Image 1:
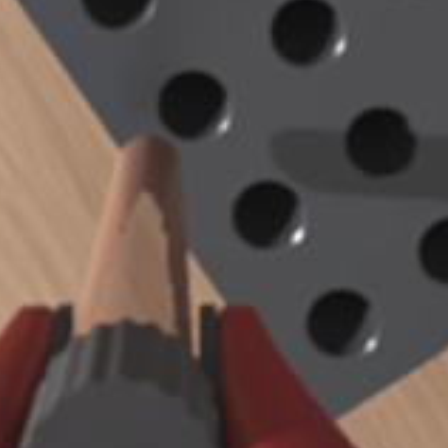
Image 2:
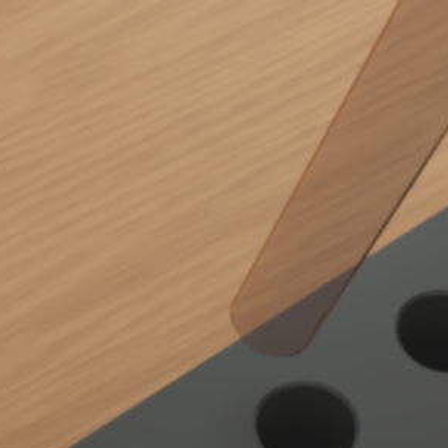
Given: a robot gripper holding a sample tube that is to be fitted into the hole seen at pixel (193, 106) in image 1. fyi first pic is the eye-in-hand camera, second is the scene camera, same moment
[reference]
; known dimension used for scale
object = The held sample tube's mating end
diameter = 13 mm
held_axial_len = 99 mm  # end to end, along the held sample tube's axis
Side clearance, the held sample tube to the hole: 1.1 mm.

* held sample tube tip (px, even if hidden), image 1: (149, 169)
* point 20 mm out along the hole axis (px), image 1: (195, 153)
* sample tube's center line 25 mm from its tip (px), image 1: (145, 207)
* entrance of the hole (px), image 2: (306, 425)
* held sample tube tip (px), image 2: (270, 323)
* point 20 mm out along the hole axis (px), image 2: (320, 351)
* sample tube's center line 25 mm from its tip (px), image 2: (333, 218)
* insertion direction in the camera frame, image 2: [-0.01, 0.53, 0.85]
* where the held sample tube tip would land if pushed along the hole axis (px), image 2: (262, 378)
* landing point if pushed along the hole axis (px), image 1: (152, 132)

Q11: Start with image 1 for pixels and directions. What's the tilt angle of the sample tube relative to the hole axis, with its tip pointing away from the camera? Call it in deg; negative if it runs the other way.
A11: +15.2

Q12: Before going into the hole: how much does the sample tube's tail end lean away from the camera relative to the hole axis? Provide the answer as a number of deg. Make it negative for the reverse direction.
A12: -15.2

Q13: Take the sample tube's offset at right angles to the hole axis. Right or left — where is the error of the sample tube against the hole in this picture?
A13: Left

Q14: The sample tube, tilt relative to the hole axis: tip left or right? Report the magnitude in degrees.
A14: 0.5° left

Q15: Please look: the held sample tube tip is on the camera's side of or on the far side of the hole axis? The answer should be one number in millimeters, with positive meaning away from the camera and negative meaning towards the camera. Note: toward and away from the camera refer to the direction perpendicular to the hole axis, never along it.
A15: +6.0
